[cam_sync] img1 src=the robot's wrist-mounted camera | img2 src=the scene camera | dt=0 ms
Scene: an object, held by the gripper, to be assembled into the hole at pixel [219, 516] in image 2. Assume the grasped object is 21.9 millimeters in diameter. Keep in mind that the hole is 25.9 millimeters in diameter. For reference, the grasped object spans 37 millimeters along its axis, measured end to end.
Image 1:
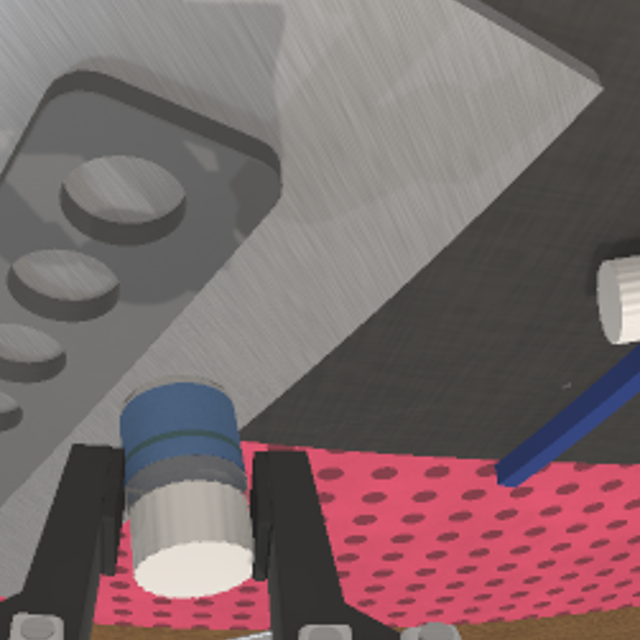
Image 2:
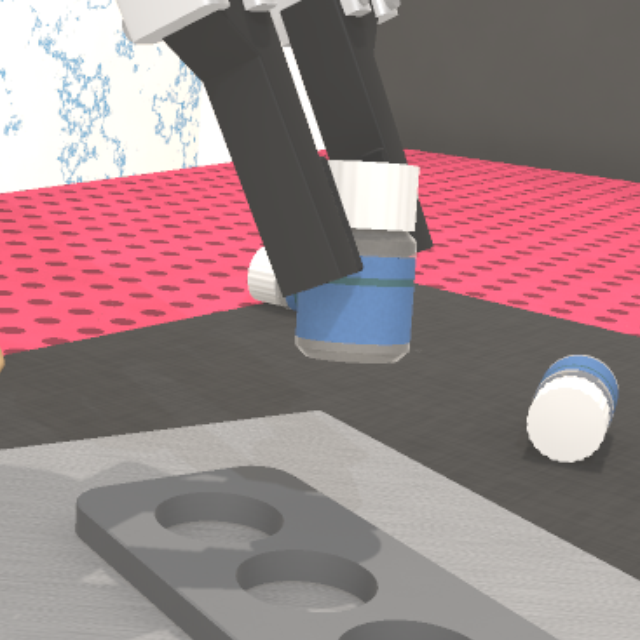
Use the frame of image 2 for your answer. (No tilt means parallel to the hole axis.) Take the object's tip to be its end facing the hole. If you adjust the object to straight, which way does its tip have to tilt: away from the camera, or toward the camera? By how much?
Away from the camera, 9.7 degrees
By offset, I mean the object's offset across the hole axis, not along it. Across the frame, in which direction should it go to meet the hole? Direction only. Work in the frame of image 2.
left
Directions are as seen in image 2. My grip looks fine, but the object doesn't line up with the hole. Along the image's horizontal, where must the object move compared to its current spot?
To the left of it.
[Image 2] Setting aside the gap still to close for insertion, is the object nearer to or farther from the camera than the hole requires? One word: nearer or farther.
farther
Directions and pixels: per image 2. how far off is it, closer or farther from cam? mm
farther, 1.6 mm
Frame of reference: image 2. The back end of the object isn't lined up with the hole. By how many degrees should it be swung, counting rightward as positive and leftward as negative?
+1.7°
